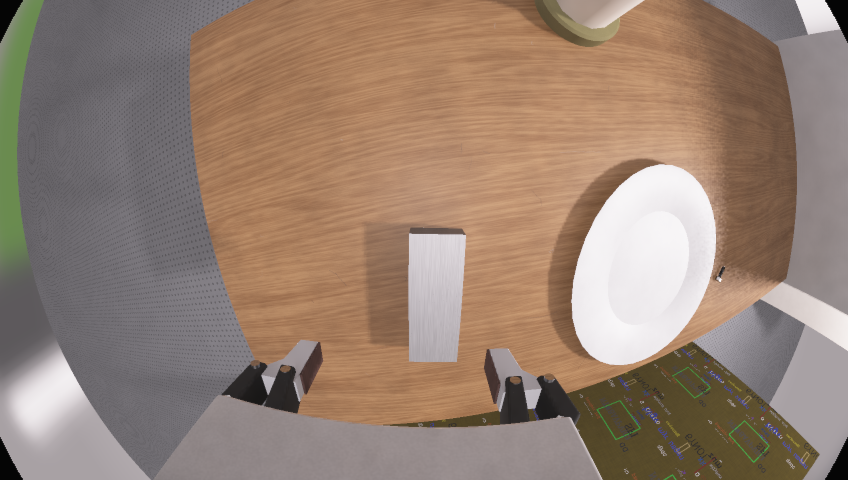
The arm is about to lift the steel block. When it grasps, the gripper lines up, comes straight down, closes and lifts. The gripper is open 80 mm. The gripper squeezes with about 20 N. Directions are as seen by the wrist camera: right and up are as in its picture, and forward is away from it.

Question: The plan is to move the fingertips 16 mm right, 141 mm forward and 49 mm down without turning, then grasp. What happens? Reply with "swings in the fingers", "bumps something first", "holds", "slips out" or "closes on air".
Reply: swings in the fingers
